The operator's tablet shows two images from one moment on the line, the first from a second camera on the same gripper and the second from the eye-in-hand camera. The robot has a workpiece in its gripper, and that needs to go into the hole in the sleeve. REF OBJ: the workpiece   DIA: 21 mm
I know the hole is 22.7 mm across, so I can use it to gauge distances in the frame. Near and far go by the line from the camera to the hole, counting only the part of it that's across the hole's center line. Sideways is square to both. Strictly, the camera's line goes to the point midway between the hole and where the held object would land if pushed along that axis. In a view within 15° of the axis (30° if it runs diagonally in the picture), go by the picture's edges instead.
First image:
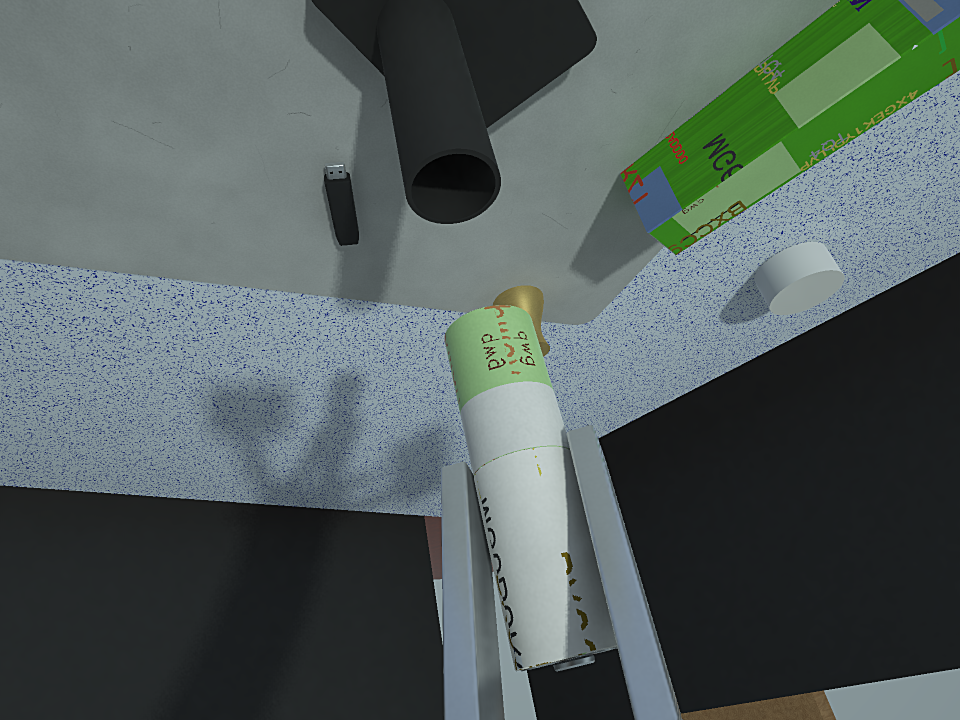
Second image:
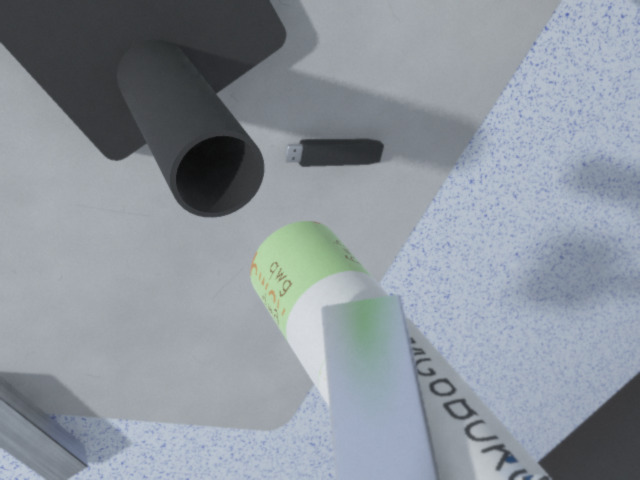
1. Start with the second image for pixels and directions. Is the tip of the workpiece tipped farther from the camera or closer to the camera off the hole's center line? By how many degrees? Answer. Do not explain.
0°
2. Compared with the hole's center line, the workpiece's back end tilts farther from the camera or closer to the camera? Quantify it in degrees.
0°
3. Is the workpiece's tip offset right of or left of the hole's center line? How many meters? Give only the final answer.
0.004 m right
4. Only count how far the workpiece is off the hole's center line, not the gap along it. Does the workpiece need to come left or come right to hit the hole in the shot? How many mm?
Left, 4 mm
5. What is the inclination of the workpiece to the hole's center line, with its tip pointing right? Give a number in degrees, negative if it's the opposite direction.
-2
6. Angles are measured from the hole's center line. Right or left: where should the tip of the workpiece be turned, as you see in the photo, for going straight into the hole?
right
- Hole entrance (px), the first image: [453, 189]
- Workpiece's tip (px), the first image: [488, 330]
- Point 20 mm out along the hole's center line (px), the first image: [467, 245]
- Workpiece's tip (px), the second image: [295, 262]
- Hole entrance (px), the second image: [218, 175]
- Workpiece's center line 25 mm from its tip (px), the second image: [348, 332]
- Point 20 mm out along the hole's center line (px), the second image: [242, 213]
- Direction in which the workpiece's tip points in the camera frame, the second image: [-0.43, -0.51, 0.75]
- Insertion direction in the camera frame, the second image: [-0.41, -0.53, 0.75]
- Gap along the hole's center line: 0.043 m
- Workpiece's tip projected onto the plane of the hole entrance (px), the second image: [233, 171]
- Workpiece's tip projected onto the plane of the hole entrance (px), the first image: [456, 200]
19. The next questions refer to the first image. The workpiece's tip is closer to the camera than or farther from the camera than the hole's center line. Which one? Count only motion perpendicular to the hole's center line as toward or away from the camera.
Farther
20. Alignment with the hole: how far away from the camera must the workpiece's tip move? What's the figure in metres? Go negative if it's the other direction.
-0.004
